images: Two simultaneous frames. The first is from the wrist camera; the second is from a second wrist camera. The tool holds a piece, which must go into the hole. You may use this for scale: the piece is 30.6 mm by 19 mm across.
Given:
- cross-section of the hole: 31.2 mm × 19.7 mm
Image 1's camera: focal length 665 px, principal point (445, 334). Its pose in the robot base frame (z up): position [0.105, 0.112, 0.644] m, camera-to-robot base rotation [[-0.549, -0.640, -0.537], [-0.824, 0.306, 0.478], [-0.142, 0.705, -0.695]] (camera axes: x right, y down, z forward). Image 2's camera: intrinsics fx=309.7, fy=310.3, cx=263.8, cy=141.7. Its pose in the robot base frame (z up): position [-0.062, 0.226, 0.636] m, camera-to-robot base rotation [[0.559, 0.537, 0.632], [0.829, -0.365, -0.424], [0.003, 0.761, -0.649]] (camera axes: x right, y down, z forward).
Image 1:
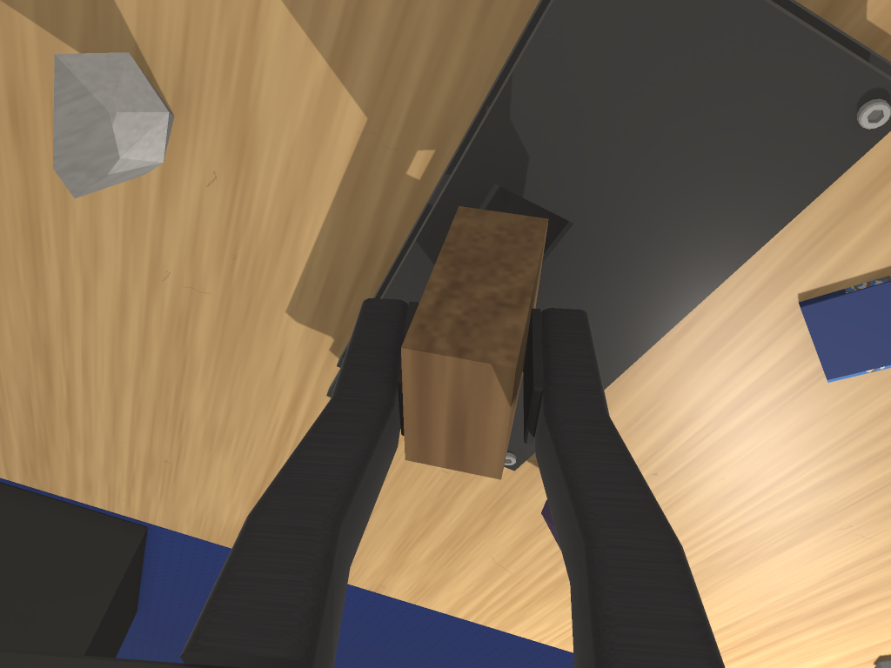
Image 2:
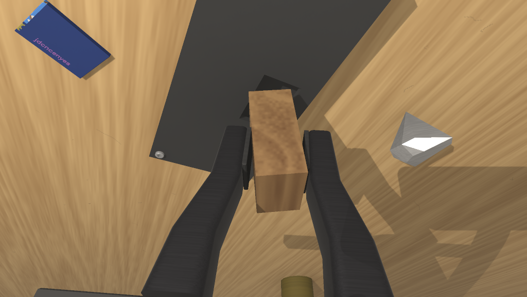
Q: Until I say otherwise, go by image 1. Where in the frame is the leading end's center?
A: (497, 270)
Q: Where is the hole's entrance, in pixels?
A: (500, 252)
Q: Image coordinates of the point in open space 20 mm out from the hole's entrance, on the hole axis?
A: (492, 311)
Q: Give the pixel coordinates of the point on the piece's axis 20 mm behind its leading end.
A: (481, 328)
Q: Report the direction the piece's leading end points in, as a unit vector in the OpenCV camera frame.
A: [0.23, -0.66, 0.71]
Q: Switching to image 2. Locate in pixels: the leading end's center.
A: (268, 113)
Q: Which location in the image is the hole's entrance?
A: (268, 104)
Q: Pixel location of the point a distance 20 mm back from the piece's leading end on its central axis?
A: (273, 146)
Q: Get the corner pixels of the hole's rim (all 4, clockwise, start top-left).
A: (264, 74), (301, 88), (272, 129), (239, 118)
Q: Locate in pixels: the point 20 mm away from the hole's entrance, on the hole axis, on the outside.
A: (269, 134)
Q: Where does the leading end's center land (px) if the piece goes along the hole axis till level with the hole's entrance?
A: (268, 104)
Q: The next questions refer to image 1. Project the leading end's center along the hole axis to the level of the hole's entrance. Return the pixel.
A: (500, 252)
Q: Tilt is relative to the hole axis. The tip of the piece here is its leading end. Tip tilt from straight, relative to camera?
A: 2.3° away from the camera.
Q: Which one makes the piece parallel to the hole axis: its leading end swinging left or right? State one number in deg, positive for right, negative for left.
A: -5.2
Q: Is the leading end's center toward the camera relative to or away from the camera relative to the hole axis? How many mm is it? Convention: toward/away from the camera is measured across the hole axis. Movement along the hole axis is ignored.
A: 0.1 mm toward
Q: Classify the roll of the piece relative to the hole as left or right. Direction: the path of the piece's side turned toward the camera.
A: Left
